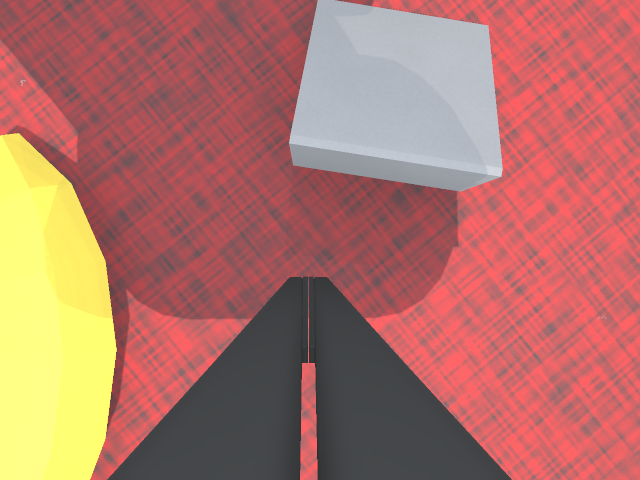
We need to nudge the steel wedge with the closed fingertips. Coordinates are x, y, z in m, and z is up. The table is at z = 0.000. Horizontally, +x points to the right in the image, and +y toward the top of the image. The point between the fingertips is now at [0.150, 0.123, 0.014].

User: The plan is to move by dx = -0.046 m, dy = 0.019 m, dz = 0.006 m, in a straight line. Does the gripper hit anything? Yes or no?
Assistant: No

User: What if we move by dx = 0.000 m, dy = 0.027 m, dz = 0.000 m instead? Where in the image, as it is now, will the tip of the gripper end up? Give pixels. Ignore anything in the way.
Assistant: [308, 178]

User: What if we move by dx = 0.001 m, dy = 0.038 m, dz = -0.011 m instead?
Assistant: [313, 142]

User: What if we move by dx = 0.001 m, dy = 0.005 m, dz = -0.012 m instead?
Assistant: [310, 260]

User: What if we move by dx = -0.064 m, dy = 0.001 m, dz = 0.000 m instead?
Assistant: [54, 277]

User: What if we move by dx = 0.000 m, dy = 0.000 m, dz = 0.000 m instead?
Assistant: [308, 282]
